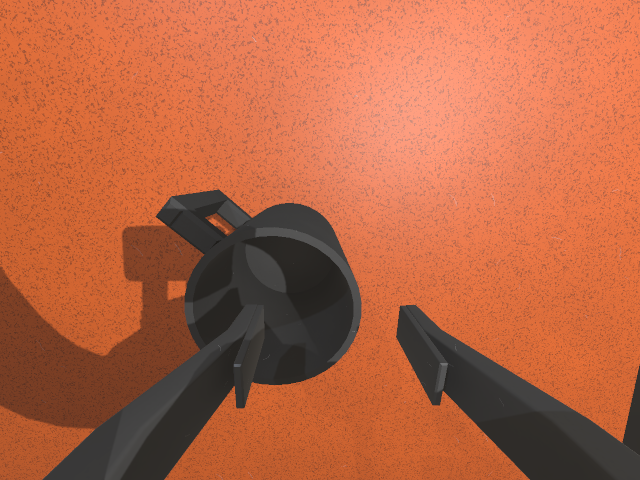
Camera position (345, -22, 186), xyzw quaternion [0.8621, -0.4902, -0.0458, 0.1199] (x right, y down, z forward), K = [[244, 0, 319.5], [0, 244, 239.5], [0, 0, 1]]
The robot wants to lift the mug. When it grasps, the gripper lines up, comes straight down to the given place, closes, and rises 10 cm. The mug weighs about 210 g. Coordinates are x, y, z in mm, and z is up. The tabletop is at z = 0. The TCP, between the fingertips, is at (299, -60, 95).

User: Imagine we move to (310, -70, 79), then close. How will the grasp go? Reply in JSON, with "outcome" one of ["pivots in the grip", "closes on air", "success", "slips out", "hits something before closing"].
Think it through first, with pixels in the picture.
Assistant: Open fingertips: (300, 294) and (415, 295)
Their height above the table: 79 mm
Way in: clear.
The fingers overlap it by 12 mm from their tips.
Width at the pads: 4 mm
Once gripped, the pads press on it head-on.
Weight: about 210 g
Center of mass: (278, 263), 41 mm horizontally from the middle of where it's gripped
The pads can hold that.
Answer: {"outcome": "success"}

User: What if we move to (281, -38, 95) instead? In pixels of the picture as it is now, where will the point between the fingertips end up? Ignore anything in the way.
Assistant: (265, 331)

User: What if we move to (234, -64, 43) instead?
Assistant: (280, 353)

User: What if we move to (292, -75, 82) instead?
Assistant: (348, 330)

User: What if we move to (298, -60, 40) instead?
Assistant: (323, 272)
